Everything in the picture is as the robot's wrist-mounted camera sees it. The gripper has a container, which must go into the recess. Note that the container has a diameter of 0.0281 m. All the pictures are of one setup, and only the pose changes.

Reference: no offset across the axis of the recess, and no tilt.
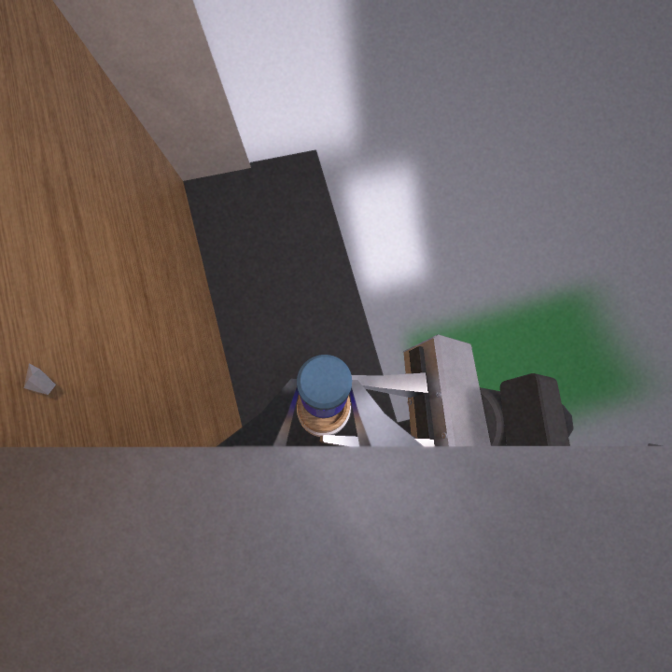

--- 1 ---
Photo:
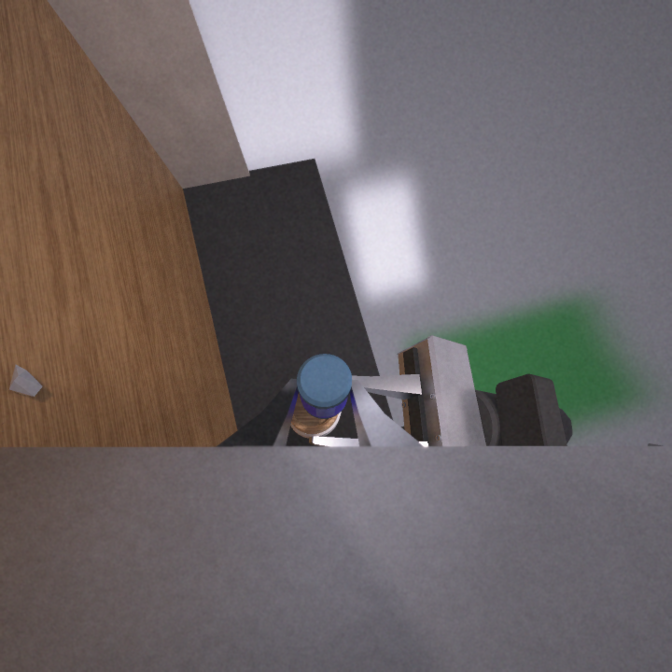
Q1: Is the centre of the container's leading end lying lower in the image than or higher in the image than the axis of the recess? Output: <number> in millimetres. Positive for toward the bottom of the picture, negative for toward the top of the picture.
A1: 0.1
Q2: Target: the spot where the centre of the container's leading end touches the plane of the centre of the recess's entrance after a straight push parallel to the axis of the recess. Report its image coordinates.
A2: (324, 403)
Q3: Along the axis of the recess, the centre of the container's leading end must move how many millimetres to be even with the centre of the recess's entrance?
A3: Unclear from nearly end-on: about 4 to 25 mm. A look from the side would help.
